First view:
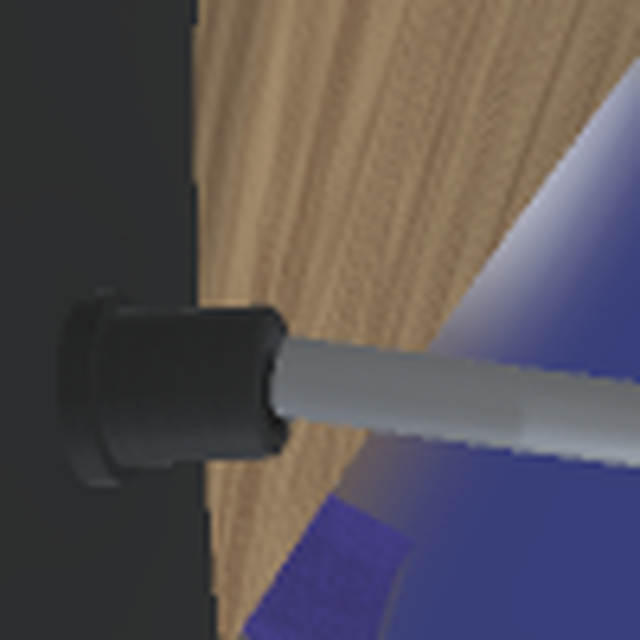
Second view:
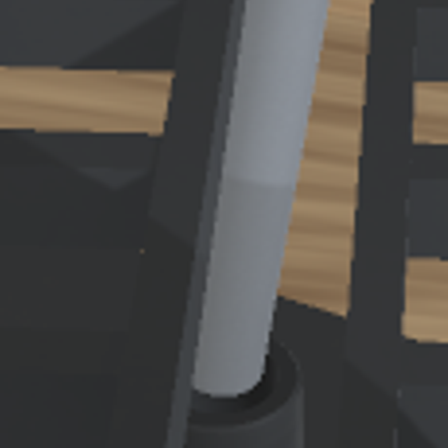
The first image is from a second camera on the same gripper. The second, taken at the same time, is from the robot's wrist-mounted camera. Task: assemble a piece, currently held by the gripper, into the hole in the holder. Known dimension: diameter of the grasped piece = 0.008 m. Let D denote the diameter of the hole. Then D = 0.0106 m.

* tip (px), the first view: (284, 376)
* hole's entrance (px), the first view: (276, 381)
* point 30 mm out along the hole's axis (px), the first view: (572, 371)
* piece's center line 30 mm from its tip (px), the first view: (577, 416)
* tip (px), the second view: (220, 364)
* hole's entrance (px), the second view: (222, 376)
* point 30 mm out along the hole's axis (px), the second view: (222, 102)
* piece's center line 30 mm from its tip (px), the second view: (263, 112)
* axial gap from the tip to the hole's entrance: 0.8 mm
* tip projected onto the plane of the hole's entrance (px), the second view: (220, 371)
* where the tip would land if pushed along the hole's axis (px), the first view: (277, 376)
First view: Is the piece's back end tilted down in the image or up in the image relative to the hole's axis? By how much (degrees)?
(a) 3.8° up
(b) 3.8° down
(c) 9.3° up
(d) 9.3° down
d
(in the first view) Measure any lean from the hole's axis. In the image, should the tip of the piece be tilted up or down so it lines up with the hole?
down
